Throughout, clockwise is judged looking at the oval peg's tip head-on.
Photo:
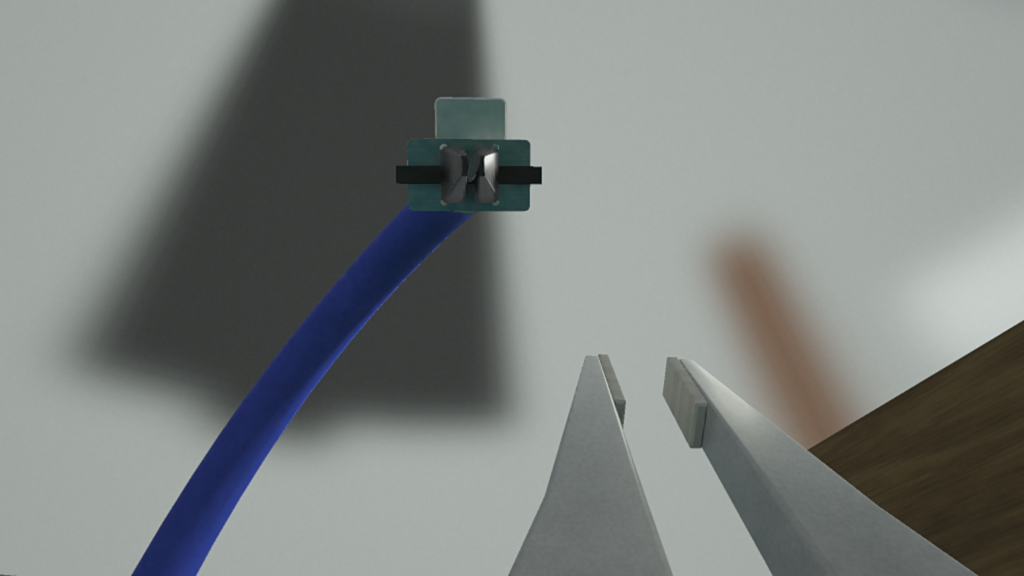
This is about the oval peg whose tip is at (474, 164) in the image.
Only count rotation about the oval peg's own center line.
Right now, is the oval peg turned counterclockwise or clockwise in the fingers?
Clockwise

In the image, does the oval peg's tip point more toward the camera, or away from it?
Toward

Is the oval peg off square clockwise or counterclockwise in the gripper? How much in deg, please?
16.2 degrees clockwise
